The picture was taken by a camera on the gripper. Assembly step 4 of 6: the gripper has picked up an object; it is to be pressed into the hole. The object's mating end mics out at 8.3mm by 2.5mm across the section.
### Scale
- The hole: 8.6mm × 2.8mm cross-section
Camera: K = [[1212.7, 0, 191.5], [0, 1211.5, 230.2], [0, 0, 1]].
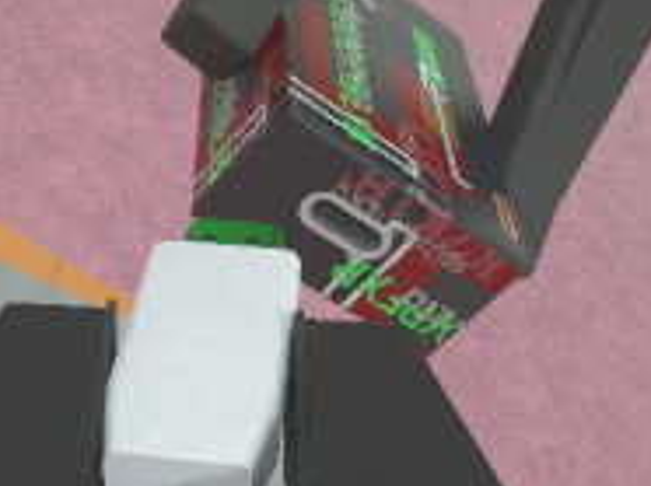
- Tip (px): (235, 232)
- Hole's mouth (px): (346, 226)
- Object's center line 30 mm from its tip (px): (182, 468)
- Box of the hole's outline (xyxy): [308, 199, 382, 252]
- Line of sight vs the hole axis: 35°
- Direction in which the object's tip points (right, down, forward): [0.15, -0.52, 0.84]
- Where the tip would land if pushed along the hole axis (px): (237, 157)
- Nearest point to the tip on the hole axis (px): (354, 304)

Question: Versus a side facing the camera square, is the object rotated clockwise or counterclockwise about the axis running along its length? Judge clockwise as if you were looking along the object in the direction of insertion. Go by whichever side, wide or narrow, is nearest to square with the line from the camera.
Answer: Counterclockwise

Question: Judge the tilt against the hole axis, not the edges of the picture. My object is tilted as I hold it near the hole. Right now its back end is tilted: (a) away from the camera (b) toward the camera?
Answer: b

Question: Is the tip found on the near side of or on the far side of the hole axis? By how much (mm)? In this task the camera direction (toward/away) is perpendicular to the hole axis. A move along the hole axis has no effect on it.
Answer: Near side, 8.5 mm

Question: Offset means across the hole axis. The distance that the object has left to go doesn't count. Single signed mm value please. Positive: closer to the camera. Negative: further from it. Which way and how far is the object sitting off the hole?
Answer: 8.5

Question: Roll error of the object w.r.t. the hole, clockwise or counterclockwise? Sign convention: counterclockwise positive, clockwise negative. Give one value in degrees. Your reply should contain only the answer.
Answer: 36

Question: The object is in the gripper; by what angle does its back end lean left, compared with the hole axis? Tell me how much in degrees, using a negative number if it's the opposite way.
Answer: 6

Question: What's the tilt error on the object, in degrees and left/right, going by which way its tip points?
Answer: 6° right
